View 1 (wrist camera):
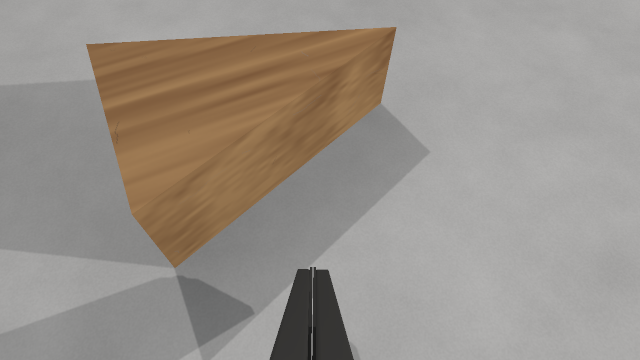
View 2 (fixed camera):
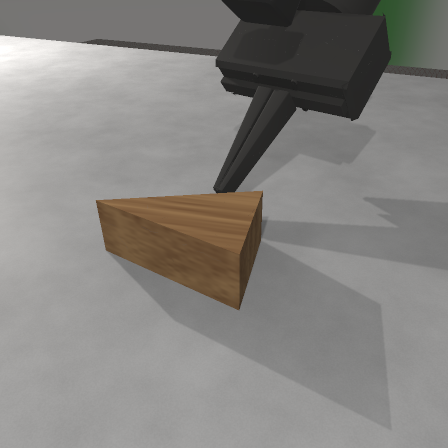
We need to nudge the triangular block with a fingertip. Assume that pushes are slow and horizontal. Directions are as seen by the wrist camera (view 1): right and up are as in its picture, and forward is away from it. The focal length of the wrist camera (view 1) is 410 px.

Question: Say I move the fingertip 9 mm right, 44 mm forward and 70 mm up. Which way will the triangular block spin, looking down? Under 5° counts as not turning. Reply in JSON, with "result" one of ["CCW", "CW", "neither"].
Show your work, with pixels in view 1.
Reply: The push goes from [312, 288] to [338, 78].
In view 1, it goes mostly up.
The center of mass is at [225, 123]. Projected to the push's height, it's at [227, 130].
The push's line passes right of the center of mass.
Pushing up, right of the center of mass, turns it counterclockwise.
Answer: {"result": "CCW"}

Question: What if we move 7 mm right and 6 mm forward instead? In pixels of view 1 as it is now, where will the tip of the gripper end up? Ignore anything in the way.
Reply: [336, 282]

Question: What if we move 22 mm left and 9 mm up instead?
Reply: [234, 254]

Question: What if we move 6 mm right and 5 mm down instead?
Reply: [332, 306]
